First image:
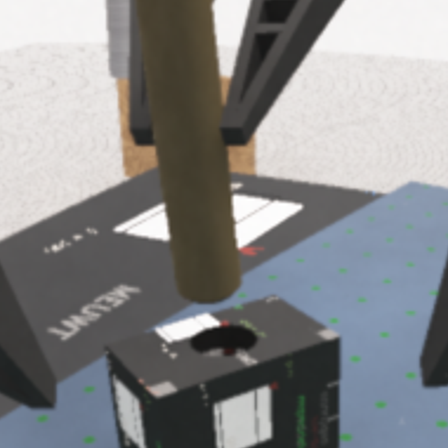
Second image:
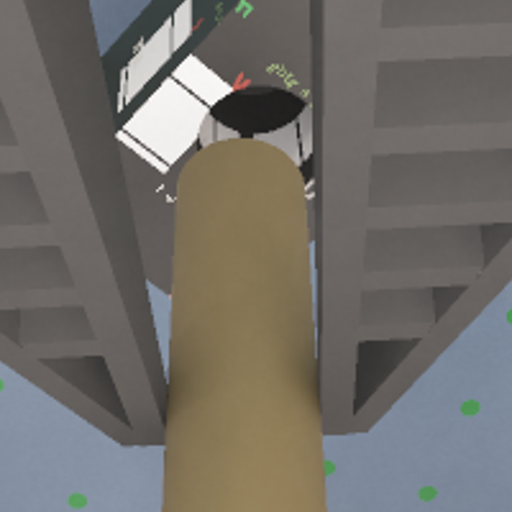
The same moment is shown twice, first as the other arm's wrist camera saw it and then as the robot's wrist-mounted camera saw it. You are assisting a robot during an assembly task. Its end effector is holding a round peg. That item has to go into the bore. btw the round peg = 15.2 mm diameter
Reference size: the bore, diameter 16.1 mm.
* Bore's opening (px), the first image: (223, 339)
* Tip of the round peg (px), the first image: (210, 291)
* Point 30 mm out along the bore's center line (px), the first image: (216, 219)
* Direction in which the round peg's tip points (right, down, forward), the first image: [0.06, 0.81, 0.58]
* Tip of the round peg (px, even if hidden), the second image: (241, 183)
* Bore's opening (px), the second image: (260, 145)
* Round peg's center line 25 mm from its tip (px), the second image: (242, 313)
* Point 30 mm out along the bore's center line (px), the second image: (270, 262)
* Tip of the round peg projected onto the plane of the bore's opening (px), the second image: (238, 141)
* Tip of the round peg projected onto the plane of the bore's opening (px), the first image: (213, 337)

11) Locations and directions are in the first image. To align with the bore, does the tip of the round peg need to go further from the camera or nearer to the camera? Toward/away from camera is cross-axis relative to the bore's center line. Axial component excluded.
Nearer

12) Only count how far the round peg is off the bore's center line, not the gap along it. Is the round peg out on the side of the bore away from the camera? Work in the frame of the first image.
Yes

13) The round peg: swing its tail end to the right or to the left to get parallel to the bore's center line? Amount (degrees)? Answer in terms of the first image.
4 degrees right

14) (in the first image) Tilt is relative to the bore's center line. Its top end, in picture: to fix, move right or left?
right

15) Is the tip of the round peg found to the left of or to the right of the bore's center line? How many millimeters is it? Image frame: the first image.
2.4 mm left

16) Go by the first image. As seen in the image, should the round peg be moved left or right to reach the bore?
Right

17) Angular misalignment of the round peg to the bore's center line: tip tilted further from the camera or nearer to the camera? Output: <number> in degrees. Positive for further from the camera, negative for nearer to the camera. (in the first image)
6

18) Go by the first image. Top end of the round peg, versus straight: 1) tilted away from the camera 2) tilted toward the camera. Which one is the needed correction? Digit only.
1
